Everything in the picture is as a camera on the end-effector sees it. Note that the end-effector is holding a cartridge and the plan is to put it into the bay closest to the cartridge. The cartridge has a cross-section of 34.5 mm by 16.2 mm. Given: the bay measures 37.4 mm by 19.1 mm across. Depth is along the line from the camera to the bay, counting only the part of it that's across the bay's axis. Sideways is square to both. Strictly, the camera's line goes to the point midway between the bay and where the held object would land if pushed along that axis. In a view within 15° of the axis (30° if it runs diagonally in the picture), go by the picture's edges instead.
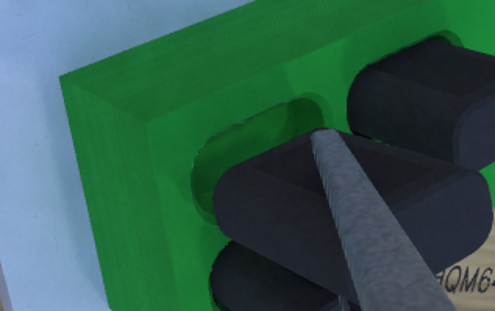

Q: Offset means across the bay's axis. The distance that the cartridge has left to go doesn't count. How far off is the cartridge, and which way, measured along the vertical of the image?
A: 3.3 mm toward the bottom
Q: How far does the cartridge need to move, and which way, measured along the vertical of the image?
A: 3.3 mm toward the top
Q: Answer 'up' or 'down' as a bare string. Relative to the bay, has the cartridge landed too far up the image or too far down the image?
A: down
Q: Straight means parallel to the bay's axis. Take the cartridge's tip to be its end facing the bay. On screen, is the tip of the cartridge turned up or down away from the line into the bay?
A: down
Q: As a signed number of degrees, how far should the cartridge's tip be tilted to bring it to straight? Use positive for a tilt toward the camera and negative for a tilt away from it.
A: +6°
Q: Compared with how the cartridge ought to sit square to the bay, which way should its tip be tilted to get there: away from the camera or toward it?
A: Toward it
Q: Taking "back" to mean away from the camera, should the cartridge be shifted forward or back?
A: back
